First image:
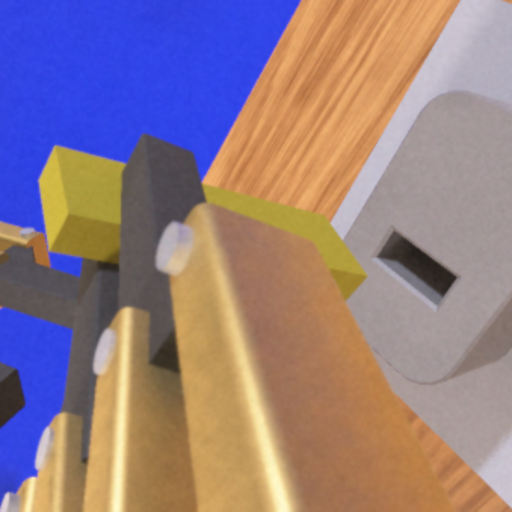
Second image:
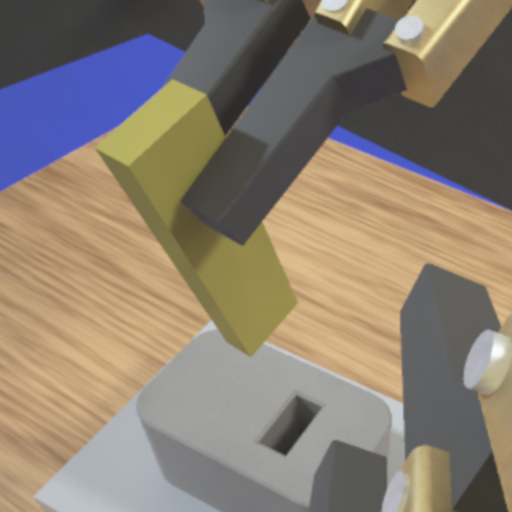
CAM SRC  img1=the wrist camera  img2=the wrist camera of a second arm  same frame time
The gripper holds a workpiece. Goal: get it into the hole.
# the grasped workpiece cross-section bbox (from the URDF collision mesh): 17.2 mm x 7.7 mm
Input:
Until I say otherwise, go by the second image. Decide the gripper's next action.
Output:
Swing the workpiece's back end 12° right and 10° farther from the camera, pivoting on its leading end. Twist it 8° counterclockwise, as seen from its back end. Shift the workpiece 3.8 mm right and 3.0 mm closer to the camera. Then push it straight in.
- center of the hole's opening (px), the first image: (412, 267)
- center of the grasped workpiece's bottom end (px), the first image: (333, 257)
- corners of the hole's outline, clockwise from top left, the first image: (392, 229), (455, 277), (435, 306), (374, 257)
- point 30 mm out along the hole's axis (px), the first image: (343, 274)
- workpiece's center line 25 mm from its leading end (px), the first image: (234, 235)
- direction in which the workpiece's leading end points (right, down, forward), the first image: [0.87, 0.24, 0.43]
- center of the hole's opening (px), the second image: (291, 422)
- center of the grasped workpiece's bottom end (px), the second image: (262, 322)
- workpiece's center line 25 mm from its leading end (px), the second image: (227, 258)
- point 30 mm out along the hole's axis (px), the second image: (283, 350)
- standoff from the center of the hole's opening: 37.3 mm
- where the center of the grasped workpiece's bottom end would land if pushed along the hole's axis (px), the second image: (275, 415)
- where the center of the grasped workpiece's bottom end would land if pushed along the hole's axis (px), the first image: (423, 250)
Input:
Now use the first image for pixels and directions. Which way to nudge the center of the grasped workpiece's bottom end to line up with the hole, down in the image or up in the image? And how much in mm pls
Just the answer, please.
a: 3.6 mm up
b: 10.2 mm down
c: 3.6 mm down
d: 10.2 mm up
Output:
c
